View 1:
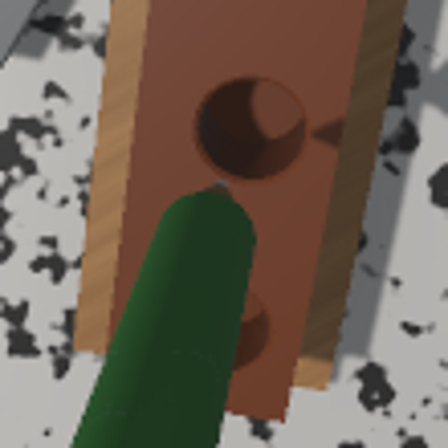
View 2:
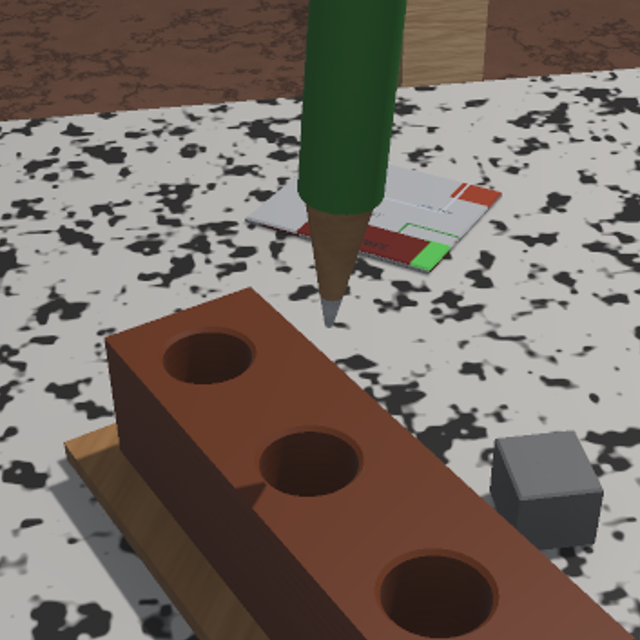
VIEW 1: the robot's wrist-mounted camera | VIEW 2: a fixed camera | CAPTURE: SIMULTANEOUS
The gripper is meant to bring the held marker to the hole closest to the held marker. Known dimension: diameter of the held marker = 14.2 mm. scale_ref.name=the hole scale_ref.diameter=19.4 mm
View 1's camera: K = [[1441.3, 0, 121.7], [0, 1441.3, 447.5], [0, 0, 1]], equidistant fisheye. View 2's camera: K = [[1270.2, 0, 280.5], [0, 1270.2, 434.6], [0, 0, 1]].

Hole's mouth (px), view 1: [251, 131]
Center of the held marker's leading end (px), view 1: [221, 183]
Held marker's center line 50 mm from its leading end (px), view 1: [190, 293]
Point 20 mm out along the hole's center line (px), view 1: [245, 172]
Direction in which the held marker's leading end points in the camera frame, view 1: [0.14, -0.45, 0.88]
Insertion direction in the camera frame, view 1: [0.13, -0.54, 0.83]
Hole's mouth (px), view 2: [308, 459]
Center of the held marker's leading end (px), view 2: [328, 325]
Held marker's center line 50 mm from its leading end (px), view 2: [352, 65]
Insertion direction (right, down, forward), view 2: [0.03, 0.77, 0.64]
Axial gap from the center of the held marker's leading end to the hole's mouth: 31.2 mm
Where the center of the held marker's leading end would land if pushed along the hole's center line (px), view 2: [329, 458]
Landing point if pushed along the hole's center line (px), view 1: [233, 118]

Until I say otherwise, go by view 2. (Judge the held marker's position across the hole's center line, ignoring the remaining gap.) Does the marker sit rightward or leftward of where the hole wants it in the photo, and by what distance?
Rightward, 4.1 mm

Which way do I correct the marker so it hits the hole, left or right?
left

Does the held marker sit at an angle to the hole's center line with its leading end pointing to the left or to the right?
Left

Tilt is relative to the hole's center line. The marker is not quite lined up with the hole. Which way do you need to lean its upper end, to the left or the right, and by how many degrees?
To the left, 4°

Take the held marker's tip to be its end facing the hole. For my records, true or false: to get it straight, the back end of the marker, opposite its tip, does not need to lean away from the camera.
False

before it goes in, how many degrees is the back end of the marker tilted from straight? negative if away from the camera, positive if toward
+4°

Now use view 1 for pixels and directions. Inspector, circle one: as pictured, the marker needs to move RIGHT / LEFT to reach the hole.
Right

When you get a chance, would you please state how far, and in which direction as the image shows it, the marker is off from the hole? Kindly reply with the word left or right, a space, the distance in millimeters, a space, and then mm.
left 3.6 mm

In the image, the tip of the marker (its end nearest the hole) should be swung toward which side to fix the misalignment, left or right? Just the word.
left

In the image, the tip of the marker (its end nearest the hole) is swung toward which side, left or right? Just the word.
right
